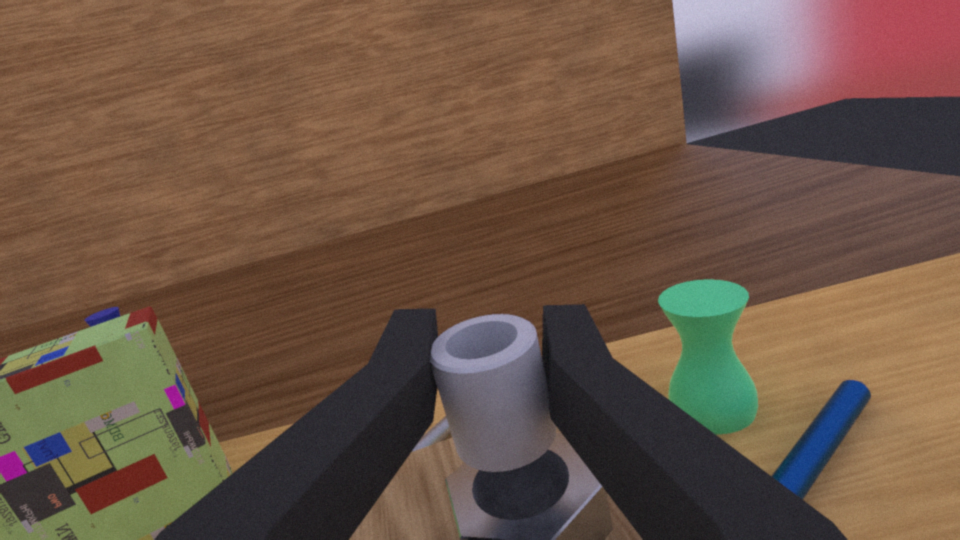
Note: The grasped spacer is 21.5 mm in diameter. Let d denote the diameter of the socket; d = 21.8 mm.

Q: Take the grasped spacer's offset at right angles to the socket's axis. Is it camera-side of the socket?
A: Yes.
